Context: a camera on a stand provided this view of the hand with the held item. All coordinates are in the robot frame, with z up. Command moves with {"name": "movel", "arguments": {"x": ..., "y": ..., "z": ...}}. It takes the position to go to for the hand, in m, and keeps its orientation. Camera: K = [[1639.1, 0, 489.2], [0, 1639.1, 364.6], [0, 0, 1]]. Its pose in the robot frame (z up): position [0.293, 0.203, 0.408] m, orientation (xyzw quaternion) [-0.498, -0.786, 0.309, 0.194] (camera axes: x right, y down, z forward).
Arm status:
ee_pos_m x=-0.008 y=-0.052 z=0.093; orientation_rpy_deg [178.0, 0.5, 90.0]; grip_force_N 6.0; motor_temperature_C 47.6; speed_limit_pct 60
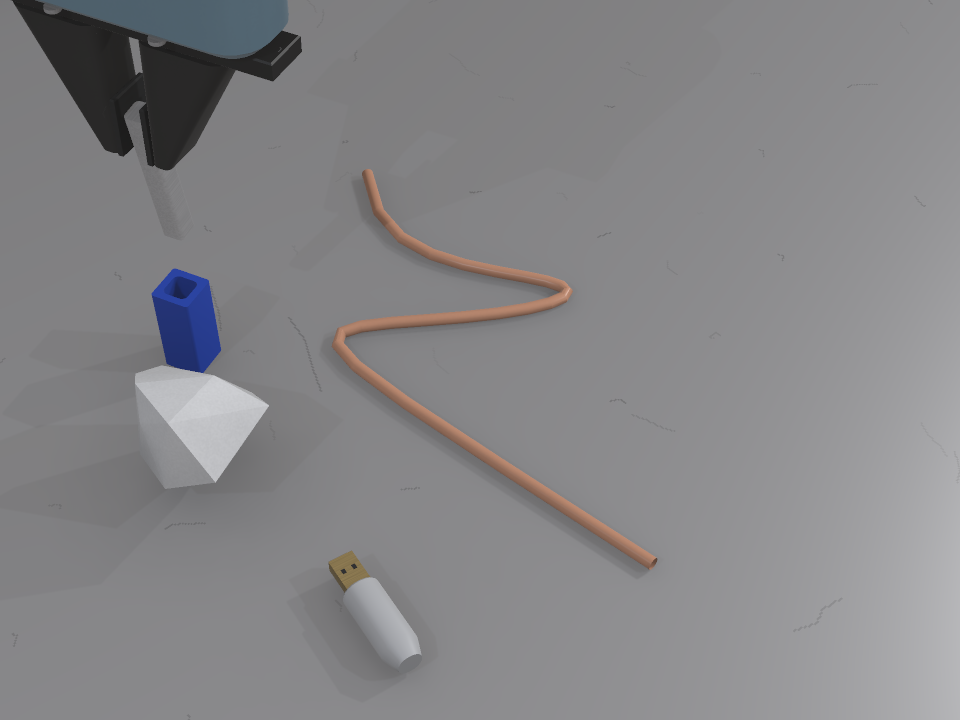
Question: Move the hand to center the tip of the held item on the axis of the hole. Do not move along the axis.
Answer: {"name": "movel", "arguments": {"x": -0.005, "y": -0.054, "z": 0.093}}
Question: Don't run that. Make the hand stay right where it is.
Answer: {"name": "movel", "arguments": {"x": -0.008, "y": -0.052, "z": 0.093}}
